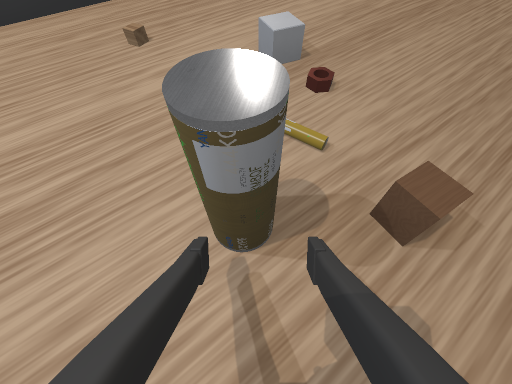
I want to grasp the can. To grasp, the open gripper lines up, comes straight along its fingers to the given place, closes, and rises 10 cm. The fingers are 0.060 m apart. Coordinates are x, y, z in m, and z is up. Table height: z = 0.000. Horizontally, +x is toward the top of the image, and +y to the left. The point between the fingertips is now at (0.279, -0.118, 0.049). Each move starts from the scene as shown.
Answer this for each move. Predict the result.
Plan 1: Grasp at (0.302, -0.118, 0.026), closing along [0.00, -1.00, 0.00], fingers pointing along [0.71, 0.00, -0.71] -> A finger hits the can on the way in.
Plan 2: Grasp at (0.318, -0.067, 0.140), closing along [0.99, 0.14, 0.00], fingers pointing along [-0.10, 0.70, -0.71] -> The fingers miss it, and close on air.
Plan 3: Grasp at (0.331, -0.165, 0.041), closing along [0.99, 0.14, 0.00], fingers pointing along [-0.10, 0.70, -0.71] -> The fingers miss it, and close on air.
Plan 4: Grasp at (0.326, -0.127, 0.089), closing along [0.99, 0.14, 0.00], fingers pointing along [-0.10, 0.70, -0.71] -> It slips out of the fingers as they lift.
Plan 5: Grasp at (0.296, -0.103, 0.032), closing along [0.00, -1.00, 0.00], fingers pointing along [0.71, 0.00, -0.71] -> It slips out as the fingers close.
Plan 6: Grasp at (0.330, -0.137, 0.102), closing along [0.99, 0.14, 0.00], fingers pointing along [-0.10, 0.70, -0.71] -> It slips out as the fingers close.
